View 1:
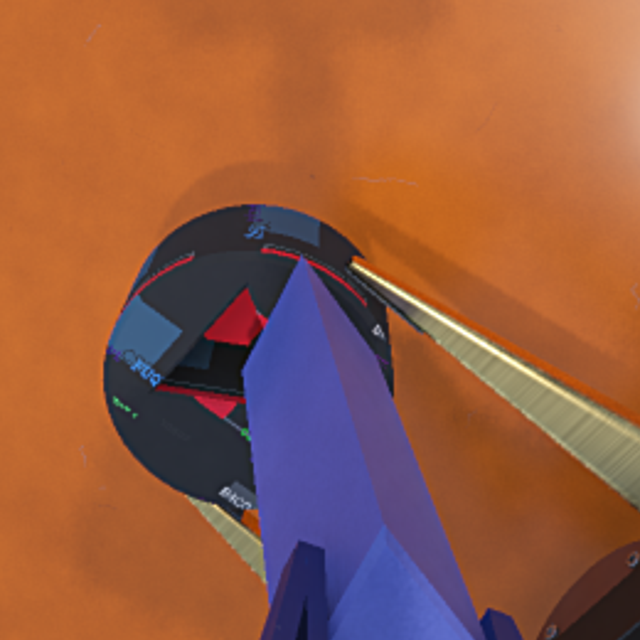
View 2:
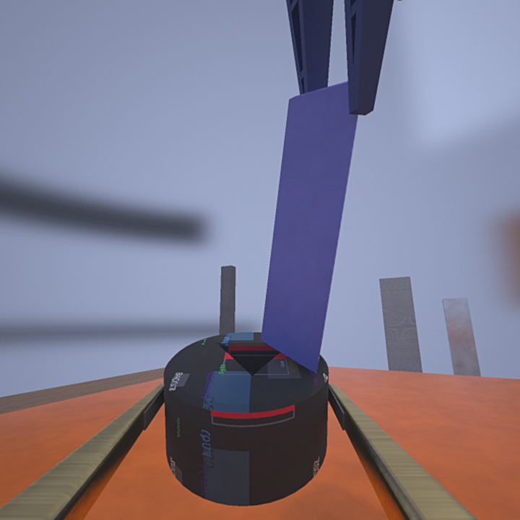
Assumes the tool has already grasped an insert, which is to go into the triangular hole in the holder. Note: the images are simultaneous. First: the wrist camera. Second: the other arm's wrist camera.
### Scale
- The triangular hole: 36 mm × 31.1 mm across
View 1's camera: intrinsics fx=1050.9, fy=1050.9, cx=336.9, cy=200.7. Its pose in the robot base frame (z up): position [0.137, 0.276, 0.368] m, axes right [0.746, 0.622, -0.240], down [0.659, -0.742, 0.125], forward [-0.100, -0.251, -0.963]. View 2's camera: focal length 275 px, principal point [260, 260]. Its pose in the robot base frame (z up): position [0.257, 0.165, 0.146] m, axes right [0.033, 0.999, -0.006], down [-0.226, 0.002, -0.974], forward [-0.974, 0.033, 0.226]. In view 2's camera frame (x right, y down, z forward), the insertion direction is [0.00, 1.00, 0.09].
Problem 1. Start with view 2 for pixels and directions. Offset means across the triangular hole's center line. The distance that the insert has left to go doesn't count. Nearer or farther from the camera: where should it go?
farther

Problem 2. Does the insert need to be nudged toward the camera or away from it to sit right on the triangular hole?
Away from it

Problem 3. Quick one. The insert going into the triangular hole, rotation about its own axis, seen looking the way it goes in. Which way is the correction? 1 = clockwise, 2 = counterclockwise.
1

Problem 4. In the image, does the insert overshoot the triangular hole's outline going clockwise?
No.

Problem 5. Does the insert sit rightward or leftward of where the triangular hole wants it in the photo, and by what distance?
Rightward, 21 mm

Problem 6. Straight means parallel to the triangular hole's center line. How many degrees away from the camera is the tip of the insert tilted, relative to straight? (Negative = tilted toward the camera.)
5°

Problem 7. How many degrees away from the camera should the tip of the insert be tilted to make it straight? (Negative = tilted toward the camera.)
-5°

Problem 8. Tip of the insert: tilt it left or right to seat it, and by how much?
Right by 7°

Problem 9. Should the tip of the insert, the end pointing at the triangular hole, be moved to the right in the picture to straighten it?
Yes
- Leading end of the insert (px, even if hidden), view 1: [306, 325]
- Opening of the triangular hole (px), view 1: [233, 366]
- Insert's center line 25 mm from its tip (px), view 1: [319, 373]
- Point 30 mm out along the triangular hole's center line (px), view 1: [220, 432]
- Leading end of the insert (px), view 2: [298, 352]
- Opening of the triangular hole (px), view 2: [253, 352]
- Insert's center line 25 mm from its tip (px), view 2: [306, 299]
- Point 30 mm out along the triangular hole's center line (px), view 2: [253, 290]
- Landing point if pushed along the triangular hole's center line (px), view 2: [298, 357]
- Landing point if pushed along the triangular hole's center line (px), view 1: [306, 320]

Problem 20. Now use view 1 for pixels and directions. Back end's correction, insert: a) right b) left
b

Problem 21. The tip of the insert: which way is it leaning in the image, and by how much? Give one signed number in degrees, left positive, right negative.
8°

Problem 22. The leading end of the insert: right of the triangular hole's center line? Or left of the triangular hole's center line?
Right

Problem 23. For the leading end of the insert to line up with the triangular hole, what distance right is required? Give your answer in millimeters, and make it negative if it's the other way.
-16
